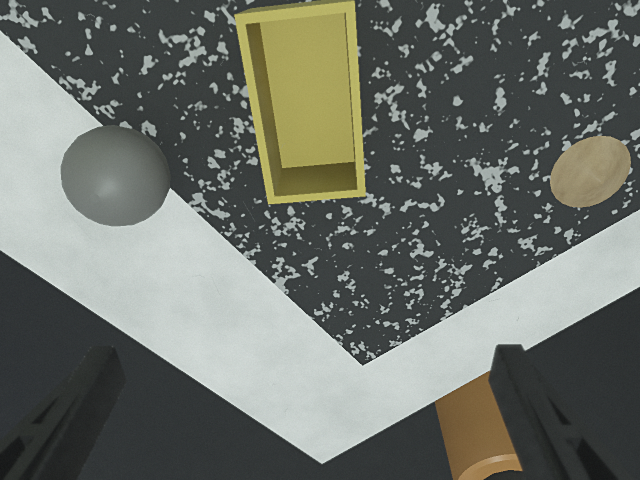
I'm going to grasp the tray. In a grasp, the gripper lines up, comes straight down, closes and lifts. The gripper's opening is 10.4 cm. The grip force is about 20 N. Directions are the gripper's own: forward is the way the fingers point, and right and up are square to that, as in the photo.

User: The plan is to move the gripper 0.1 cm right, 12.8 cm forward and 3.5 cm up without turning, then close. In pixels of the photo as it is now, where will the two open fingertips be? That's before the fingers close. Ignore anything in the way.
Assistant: (211, 118) and (424, 112)

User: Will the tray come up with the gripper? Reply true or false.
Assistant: true
